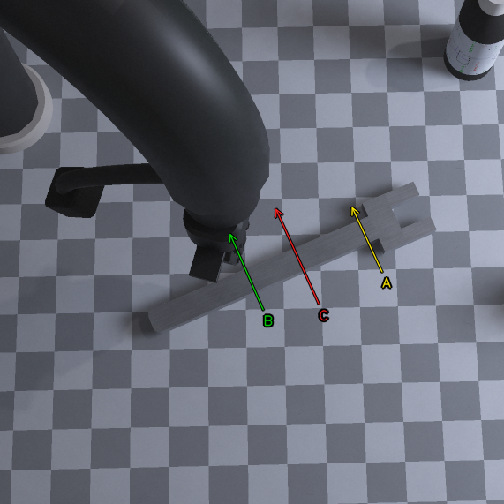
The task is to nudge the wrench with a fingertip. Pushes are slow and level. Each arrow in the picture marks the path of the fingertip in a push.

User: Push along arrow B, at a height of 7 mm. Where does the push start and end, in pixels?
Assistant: From [263, 309] to [230, 234]

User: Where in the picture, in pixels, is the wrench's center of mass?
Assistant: [302, 259]

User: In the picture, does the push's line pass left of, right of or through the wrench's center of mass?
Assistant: Left of it

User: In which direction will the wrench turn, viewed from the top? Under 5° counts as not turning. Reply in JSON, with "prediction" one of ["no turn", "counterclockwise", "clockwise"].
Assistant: {"prediction": "clockwise"}
